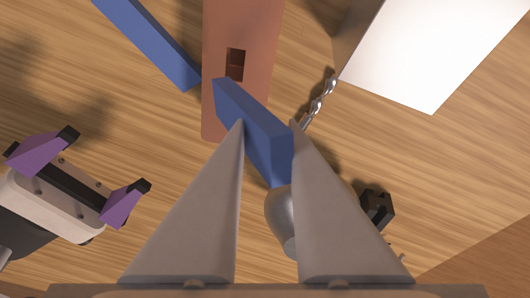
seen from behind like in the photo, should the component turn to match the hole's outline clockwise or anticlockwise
clockwise
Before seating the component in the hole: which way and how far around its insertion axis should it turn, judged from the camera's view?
clockwise 9°
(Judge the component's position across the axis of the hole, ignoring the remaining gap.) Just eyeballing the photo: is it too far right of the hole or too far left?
It's too far left.
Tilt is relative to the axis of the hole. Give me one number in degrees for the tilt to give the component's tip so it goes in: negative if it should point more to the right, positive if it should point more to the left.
-19°
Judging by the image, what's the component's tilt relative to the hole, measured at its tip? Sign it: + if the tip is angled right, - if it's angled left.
-19°
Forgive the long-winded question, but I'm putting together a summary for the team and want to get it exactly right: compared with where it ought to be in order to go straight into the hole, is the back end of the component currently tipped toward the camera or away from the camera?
Toward
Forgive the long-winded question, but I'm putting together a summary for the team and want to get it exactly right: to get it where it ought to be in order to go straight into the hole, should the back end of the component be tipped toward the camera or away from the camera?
Away
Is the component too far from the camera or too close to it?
Too far from the camera, by 2 mm.
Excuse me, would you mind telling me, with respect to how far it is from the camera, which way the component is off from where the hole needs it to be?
Too far from the camera
